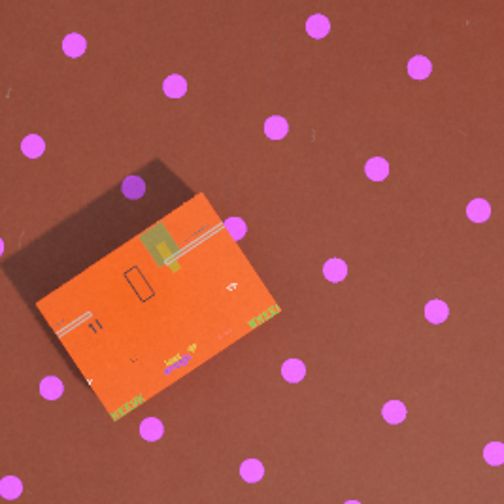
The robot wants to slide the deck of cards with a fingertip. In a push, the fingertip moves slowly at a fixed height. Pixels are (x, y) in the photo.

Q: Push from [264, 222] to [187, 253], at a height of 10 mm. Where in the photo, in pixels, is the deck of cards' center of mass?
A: [157, 305]

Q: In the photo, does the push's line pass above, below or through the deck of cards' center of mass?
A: Above it

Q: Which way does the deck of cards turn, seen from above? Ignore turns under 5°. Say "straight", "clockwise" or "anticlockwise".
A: anticlockwise
